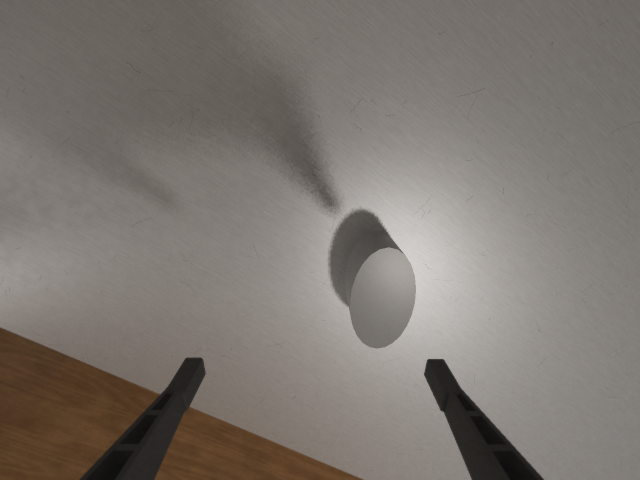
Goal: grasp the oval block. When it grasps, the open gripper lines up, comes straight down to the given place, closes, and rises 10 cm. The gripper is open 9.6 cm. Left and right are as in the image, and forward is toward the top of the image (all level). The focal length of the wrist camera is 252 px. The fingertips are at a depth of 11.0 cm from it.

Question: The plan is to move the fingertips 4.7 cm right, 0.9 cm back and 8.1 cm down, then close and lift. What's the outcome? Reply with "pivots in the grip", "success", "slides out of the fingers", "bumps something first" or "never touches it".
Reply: success

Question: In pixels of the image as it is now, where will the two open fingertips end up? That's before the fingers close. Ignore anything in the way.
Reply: (314, 286) and (441, 287)
